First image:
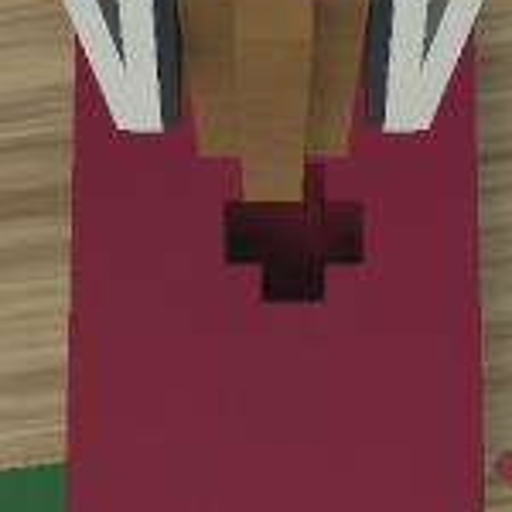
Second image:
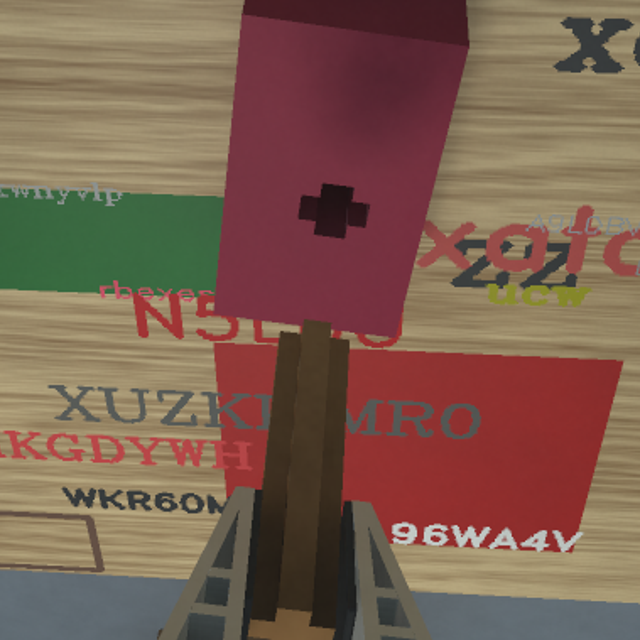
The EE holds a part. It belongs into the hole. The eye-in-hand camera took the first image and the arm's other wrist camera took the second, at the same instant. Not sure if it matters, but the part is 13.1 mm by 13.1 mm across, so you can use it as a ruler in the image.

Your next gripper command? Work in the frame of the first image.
Shift the part 2 mm to the right and 2 mm toward the bottom of the picture. Then guide it straight in.
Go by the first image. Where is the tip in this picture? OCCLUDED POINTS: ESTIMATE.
(272, 129)
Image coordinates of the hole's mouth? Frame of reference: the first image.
(293, 231)
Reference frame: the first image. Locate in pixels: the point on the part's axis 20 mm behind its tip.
(272, 78)
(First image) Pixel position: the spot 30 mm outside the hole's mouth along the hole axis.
(295, 178)
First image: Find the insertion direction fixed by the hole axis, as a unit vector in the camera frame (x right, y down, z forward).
[0.00, 0.27, 0.96]
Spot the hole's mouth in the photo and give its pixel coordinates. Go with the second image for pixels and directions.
(333, 211)
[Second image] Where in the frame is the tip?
(313, 344)
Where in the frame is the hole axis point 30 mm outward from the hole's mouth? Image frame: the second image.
(326, 310)
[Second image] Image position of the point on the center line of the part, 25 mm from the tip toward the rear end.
(304, 452)
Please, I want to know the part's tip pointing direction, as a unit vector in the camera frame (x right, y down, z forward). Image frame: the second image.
[0.06, -0.67, 0.74]
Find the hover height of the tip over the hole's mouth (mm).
41
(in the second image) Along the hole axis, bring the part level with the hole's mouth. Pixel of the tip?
(325, 202)
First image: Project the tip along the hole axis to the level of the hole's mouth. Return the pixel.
(272, 211)
